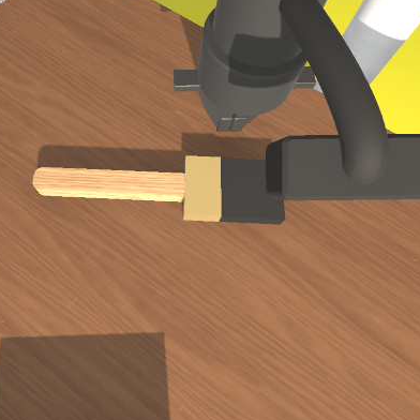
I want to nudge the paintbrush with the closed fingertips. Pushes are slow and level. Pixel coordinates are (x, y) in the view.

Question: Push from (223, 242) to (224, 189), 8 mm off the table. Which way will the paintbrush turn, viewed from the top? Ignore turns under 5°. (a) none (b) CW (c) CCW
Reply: c
